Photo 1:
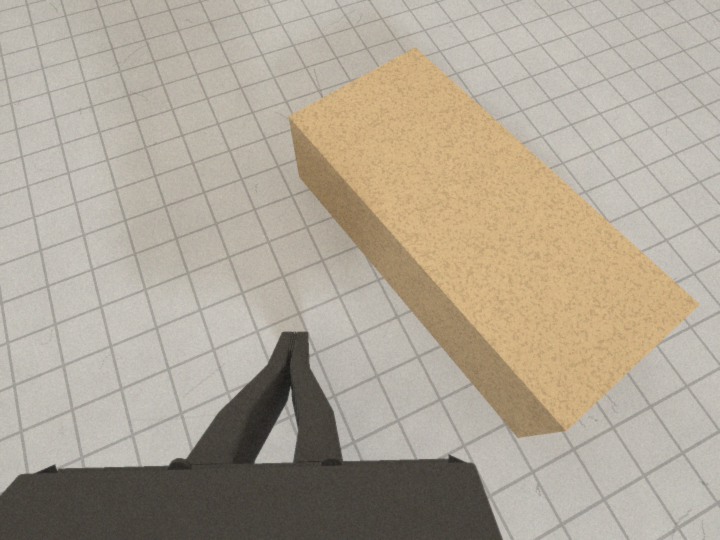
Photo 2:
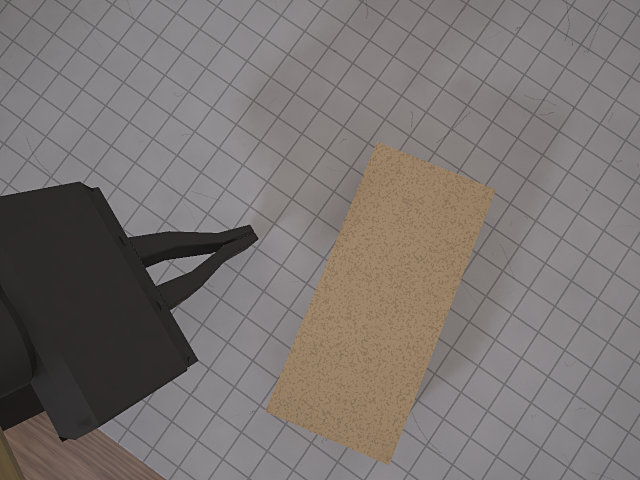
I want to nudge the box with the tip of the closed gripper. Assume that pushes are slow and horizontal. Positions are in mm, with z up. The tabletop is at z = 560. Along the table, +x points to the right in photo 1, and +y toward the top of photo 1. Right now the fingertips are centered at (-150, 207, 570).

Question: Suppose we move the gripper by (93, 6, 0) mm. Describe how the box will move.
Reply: It slides, and turns counterclockwise by about 20° (seen from above).
